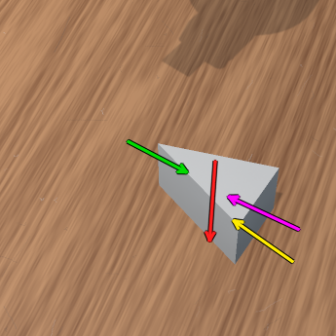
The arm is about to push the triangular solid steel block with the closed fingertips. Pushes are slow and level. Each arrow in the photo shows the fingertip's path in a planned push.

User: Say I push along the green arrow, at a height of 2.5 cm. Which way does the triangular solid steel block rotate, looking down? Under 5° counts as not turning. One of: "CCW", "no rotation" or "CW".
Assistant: no rotation
